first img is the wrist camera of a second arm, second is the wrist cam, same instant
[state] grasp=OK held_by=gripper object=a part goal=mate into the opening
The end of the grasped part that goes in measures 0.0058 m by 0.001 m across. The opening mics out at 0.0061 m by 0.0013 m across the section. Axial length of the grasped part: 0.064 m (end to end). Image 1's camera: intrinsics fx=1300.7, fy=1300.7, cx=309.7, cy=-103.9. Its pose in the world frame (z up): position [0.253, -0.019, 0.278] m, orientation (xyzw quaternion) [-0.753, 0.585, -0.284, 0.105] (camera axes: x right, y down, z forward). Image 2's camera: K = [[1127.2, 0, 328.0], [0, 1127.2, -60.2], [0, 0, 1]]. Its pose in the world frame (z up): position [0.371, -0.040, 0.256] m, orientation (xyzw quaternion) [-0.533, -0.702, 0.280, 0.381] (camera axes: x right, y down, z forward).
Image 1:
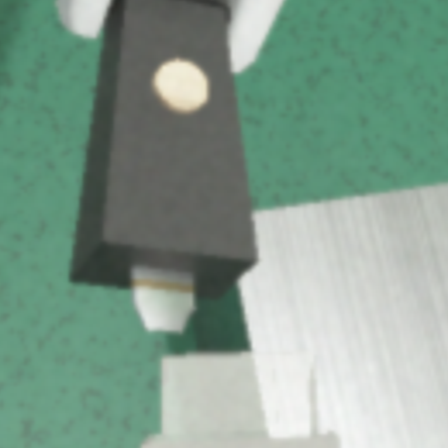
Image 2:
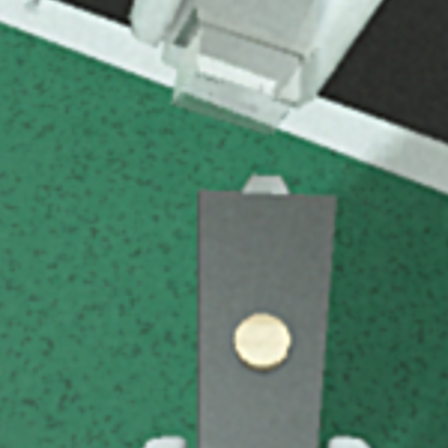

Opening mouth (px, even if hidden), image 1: (237, 365)
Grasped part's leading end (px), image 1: (163, 331)
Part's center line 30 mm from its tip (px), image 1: (164, 35)
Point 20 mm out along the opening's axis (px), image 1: (232, 142)
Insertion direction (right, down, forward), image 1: [0.06, 0.80, -0.60]
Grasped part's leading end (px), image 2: (266, 177)
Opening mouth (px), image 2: (235, 103)
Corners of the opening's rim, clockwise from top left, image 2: (212, 92), (262, 108), (257, 115), (208, 99)
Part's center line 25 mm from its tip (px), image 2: (258, 396)
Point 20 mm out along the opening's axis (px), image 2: (224, 263)
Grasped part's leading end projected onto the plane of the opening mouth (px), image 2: (267, 144)
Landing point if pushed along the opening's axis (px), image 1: (162, 386)
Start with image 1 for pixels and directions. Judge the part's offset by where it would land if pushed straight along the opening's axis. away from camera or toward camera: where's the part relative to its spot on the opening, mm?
away from camera, 4.8 mm
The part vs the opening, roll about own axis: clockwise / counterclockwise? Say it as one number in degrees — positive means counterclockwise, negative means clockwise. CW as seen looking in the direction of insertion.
21.7
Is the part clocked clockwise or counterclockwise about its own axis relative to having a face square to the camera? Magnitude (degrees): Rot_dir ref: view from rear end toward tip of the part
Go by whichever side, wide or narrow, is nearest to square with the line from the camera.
Counterclockwise, 20.7°
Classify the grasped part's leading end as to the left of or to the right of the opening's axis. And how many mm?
Left, 6.2 mm
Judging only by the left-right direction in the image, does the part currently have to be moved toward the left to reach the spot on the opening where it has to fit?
No
